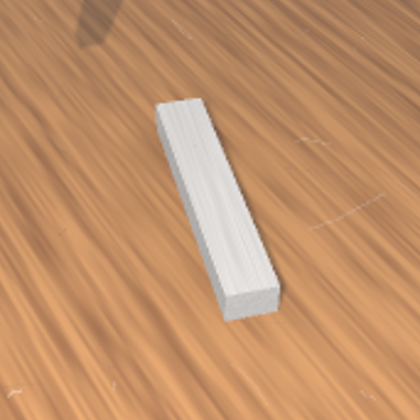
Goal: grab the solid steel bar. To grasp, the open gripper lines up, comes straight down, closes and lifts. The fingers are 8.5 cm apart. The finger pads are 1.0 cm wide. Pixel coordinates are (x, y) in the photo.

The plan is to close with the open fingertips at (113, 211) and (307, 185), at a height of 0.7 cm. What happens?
It's held firmly, and lifts cleanly.
